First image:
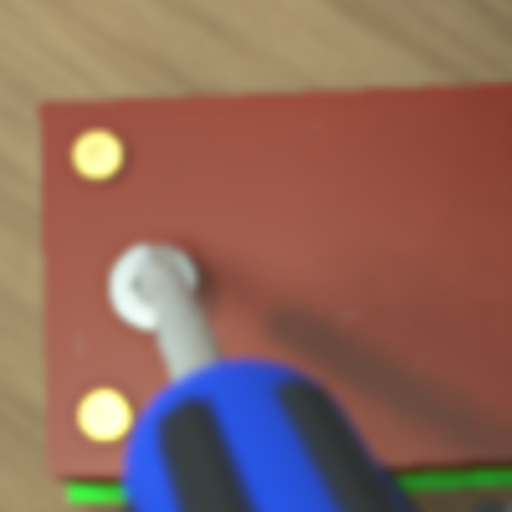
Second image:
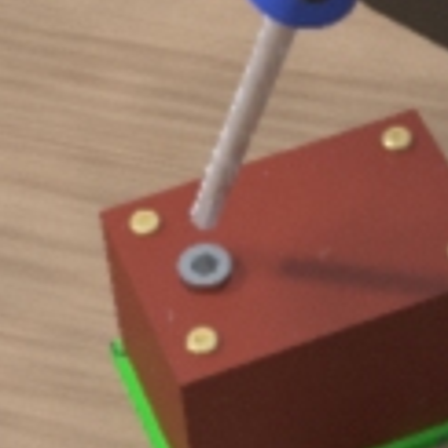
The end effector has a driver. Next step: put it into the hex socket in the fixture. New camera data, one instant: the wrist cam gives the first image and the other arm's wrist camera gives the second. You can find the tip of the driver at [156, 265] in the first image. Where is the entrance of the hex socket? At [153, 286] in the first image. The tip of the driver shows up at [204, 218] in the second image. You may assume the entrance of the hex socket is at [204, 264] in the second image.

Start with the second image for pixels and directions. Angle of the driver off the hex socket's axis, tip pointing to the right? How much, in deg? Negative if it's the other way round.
-12
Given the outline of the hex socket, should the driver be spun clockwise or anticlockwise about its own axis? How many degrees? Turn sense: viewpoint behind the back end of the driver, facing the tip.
Can't tell exactly from this view: somewhere between 16° clockwise and 12° anticlockwise. A closer look or another angle would help.
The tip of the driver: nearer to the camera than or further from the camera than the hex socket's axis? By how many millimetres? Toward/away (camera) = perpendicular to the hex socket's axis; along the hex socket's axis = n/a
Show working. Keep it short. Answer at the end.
Tip at [204, 218], hex socket at [204, 264]
Gap along the axis ≈ 9.4 mm
Pushed straight in, it lands at [208, 258]
Its miss has a component of 5.1 px further from the camera
Scale that way ≈ 5.31 px/mm
Offset = 5.1 / 5.31 = 1.0 mm
Answer: 1.0 mm further
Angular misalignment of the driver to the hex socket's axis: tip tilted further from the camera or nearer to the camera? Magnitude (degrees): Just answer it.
16° further
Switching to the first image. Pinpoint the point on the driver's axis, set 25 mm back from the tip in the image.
[182, 327]
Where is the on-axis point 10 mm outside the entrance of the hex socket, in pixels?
[146, 273]
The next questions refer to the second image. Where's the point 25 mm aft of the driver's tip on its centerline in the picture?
[235, 139]
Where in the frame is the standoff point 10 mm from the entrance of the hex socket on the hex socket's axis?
[199, 221]
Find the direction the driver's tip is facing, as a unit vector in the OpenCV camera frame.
[-0.21, 0.39, 0.90]
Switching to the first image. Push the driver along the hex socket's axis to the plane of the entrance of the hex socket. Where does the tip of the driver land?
[163, 277]
